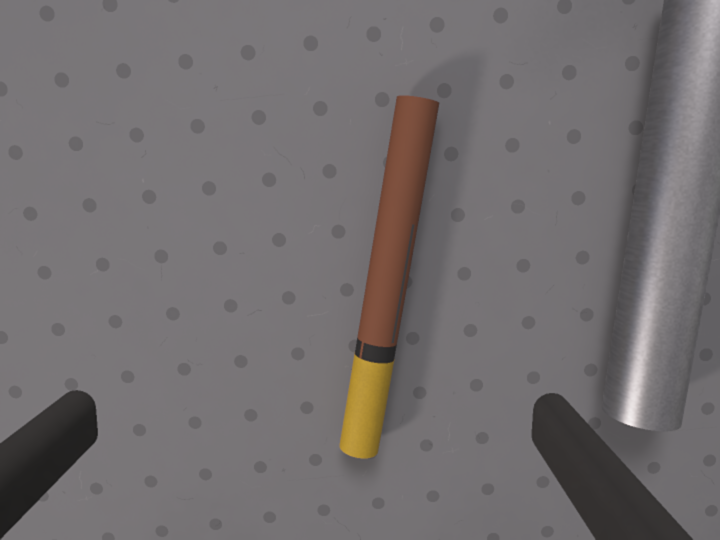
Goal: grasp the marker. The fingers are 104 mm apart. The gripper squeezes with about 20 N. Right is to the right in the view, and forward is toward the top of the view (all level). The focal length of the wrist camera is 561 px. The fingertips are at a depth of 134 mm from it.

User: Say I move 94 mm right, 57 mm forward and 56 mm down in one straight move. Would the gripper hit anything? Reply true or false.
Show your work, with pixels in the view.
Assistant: Path of the gripper's tip: (314, 420) to (620, 178)
Height above the table: 97 mm to 41 mm
Nothing is in the way.
Answer: false

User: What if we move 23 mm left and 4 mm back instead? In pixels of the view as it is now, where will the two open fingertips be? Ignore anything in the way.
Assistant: (3, 435) and (436, 437)

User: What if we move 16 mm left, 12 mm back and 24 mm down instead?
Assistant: (82, 424) and (448, 426)

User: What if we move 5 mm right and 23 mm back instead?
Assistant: (126, 507) and (548, 509)
